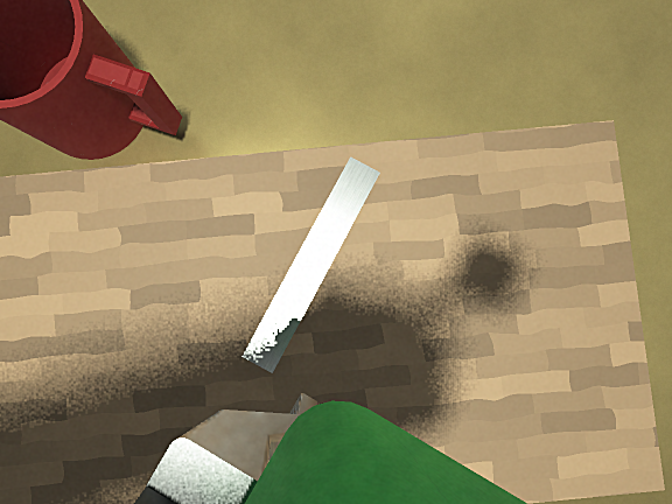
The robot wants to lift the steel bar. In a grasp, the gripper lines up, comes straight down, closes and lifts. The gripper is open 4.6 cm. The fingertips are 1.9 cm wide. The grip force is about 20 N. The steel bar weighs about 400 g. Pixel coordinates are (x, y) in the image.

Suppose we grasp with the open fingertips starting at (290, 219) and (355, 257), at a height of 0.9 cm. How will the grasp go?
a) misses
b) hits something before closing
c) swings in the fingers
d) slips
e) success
e
